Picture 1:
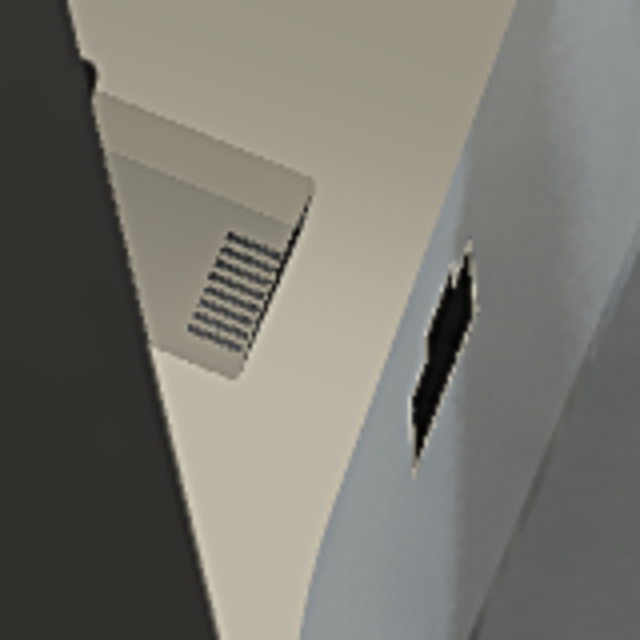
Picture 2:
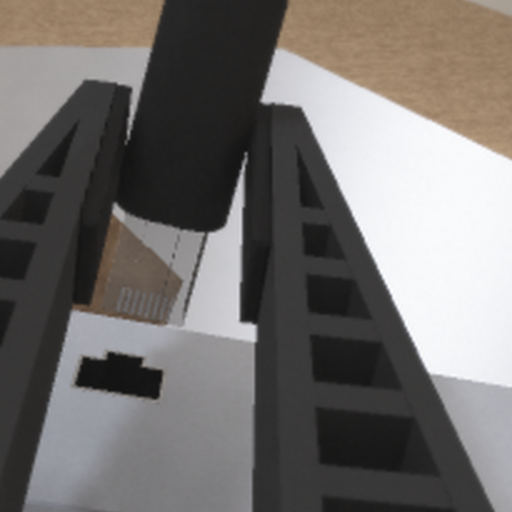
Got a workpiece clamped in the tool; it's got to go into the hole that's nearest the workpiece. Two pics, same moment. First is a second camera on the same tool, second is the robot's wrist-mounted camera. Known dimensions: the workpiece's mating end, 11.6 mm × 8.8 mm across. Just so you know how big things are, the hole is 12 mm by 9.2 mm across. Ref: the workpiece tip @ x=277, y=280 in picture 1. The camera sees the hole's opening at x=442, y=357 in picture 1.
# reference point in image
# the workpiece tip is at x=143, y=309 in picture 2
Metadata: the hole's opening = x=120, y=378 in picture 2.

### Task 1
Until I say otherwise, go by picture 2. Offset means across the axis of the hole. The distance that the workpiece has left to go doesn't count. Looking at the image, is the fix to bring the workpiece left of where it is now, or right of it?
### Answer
The fix is to bring it left.
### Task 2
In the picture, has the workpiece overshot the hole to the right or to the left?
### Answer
It has overshot to the right.
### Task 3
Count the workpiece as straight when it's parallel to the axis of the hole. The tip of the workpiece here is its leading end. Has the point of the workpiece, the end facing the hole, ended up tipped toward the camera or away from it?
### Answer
Toward the camera
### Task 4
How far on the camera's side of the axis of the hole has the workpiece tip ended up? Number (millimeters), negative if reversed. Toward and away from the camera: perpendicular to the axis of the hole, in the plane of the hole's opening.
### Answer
-1.6
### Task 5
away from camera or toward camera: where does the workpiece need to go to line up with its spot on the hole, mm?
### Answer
toward camera, 1.6 mm
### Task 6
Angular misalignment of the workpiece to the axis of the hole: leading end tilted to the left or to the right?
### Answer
Left
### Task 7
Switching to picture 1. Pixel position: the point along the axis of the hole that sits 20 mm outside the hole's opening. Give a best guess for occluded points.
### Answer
x=126, y=278
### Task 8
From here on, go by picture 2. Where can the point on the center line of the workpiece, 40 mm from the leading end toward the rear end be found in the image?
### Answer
x=215, y=40
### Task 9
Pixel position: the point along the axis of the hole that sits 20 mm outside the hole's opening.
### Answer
x=141, y=257
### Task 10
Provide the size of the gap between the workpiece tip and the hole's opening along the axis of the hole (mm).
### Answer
10.9 mm
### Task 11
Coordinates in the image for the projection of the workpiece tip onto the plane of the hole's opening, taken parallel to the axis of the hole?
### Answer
x=131, y=373
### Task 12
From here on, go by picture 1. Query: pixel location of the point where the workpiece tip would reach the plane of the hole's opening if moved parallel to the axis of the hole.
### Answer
x=448, y=323
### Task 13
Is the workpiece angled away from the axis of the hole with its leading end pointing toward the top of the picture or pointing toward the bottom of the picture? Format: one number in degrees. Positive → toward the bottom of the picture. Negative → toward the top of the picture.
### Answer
8
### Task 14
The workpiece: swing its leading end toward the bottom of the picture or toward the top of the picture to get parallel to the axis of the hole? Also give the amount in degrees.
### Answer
Up, 8°
